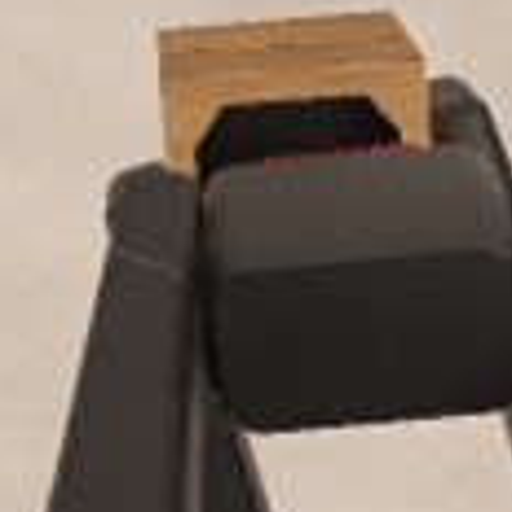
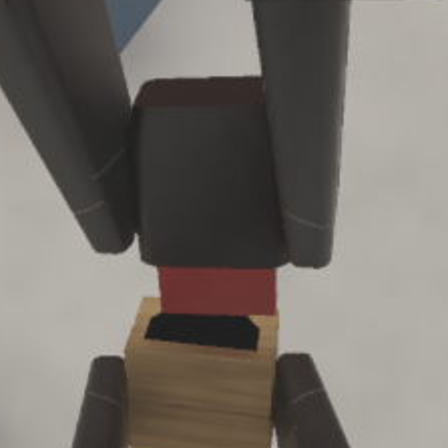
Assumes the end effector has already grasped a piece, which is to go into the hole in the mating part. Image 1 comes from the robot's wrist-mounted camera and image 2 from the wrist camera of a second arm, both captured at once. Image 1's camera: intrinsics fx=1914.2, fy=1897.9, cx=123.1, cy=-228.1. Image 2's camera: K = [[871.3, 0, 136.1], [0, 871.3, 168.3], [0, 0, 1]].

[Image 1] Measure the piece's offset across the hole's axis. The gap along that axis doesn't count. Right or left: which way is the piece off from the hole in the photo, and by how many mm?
Right, 2.5 mm
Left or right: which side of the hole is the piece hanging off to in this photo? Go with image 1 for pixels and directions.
right
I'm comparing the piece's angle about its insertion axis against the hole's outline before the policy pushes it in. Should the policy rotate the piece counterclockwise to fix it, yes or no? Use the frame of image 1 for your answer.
No.
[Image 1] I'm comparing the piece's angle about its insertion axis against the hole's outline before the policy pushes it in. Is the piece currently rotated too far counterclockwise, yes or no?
Yes.
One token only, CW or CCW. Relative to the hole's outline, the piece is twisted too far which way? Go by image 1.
CCW
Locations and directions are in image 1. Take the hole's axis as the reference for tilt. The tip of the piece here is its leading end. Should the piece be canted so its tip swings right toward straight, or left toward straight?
Left
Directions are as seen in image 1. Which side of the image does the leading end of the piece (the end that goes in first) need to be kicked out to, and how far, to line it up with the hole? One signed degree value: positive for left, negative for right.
3°
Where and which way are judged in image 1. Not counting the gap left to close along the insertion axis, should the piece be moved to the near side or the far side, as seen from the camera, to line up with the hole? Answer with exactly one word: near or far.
near
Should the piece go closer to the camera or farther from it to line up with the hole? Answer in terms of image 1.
Closer
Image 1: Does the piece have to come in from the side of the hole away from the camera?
Yes
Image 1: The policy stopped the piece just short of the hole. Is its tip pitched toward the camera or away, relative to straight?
Its tip is pitched away from the camera.
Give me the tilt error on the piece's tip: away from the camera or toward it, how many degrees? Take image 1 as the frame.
Away from the camera, 2°
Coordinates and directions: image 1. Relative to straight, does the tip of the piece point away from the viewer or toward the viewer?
away
